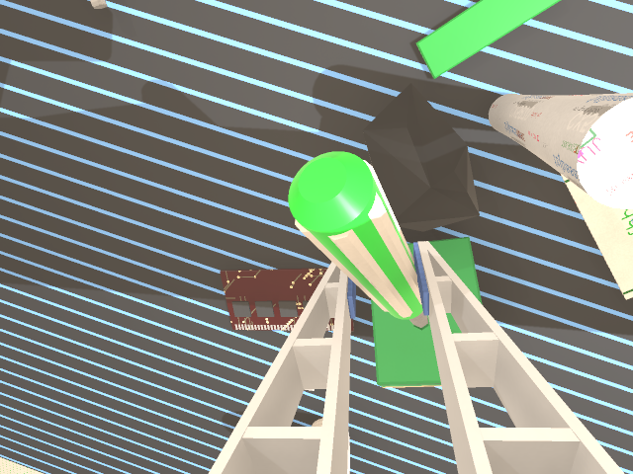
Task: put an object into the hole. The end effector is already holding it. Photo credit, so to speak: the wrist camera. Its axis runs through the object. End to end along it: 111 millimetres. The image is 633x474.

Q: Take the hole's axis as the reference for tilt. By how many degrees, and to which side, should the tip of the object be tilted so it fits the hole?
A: 6° to the left

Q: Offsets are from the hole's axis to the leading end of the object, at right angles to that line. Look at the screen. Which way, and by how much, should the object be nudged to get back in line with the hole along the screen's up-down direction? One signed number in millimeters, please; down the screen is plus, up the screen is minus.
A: -1.8 mm
